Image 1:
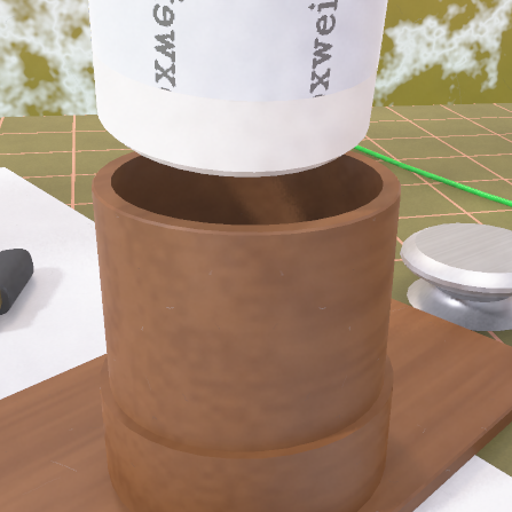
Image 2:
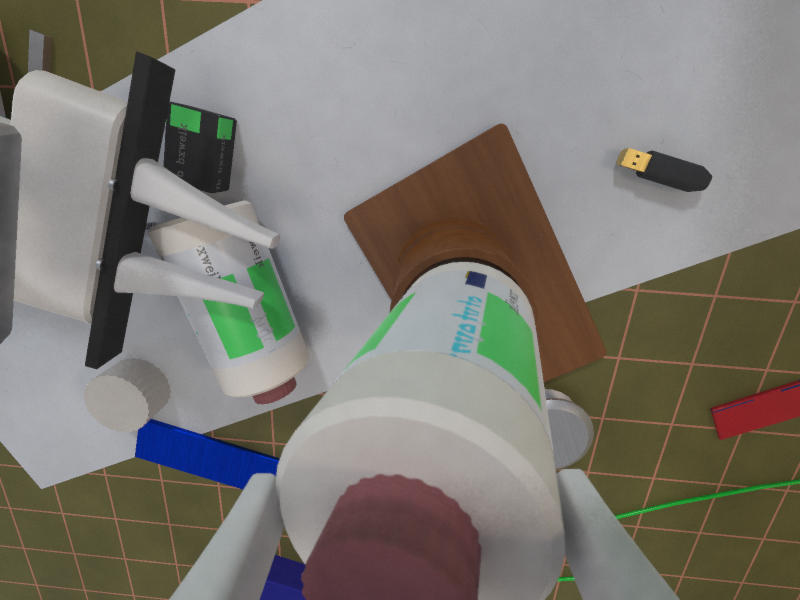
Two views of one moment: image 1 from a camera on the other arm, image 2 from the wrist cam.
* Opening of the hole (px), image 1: (249, 176)
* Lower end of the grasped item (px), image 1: (235, 118)
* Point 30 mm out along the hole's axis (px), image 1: (249, 13)
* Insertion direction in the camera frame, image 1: [-0.04, 0.91, 0.42]
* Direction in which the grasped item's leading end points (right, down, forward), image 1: [-0.09, 0.81, 0.57]
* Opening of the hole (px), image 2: (462, 320)
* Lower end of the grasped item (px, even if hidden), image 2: (464, 325)
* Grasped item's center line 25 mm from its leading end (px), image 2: (456, 354)
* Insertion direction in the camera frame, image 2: [0.06, -0.33, 0.94]
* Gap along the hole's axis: 11.4 mm
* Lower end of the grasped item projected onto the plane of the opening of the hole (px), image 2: (462, 314)
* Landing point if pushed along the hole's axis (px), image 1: (236, 176)
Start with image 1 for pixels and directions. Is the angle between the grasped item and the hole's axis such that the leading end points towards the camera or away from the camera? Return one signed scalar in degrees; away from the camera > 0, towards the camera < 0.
11
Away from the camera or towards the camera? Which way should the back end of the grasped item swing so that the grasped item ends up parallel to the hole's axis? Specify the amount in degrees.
11 degrees away
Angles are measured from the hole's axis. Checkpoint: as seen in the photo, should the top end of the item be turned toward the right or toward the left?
left
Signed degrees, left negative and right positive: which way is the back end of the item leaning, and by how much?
+2°
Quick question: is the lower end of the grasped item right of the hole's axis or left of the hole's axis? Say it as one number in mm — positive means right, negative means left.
-2.5
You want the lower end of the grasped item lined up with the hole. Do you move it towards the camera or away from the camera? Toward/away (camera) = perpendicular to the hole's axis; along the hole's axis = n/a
Away
